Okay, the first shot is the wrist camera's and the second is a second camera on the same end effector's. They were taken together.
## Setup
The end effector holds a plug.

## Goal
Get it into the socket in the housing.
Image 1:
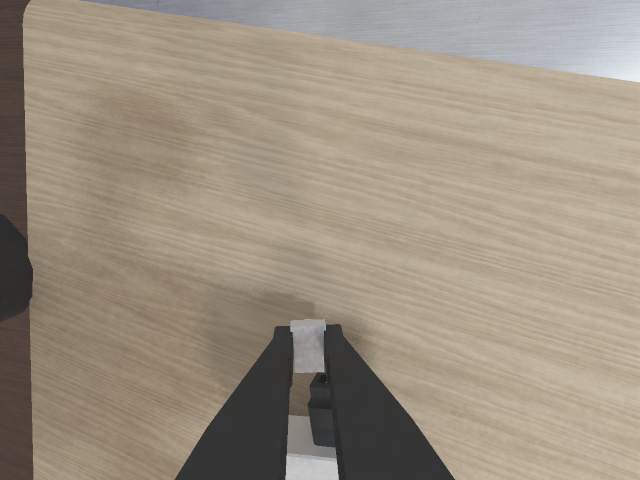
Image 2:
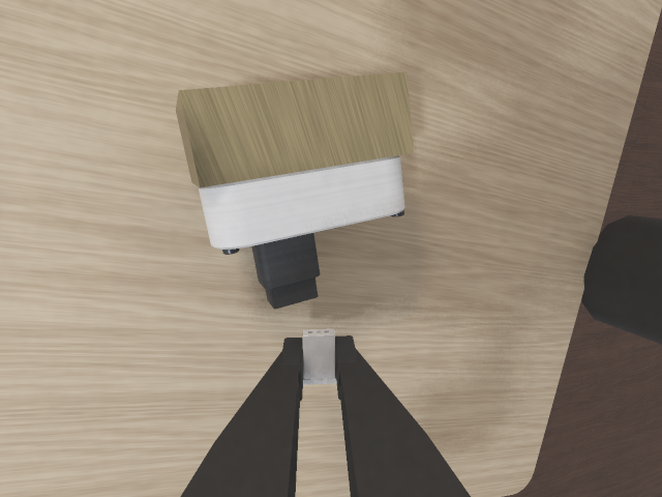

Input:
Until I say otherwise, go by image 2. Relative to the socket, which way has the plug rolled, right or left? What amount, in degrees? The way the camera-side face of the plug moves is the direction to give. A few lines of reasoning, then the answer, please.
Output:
Across its tip, its midline runs from [302, 332] to [334, 331]
Matched to the socket, that would run from [303, 334] to [333, 329]
So it's rolled about 20° left
Answer: left, 20 degrees
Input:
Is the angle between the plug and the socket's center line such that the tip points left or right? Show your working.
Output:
Tip at [318, 331]
10 mm back along its center line: [319, 356]
If it were straight, that would be at [322, 355]
The difference has a component of 3.2 px left
At about 2.64 px/mm, that's 3.2 / 2.64 = 1.2 mm
Its back end leans asin(1.2 / 10) = 7° that way, so its tip points right
Answer: right
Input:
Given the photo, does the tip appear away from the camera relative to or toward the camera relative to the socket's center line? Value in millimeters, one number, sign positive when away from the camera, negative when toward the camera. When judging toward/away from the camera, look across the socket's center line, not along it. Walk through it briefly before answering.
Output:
Image 2: tip at [318, 331], socket at [292, 299]
Image 1: tip at [309, 369], socket at [332, 379]
Let g be the gap along the axis, d the offset away from image 2's camera, and s the offset to the right in image 2
s ≈ 7.7 mm
In image 2 it looks 13.8 mm out along the axis: 0.93 g - 0.36 d + 0.01 s = 13.8
In image 1 it looks 5.2 mm out along the axis: 0.86 g + 0.51 d + 0.05 s = 5.2
Solving: g = 11.1 mm, d = -9.3 mm
Answer: -9.3
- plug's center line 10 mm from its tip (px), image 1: [308, 346]
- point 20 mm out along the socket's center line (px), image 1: [325, 336]
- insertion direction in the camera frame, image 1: [0.14, 0.97, 0.18]
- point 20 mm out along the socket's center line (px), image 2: [300, 345]
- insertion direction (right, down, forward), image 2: [-0.14, -0.96, -0.25]
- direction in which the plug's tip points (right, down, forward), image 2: [-0.02, -0.98, -0.22]
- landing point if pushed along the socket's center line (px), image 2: [314, 304]
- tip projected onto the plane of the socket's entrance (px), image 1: [313, 394]
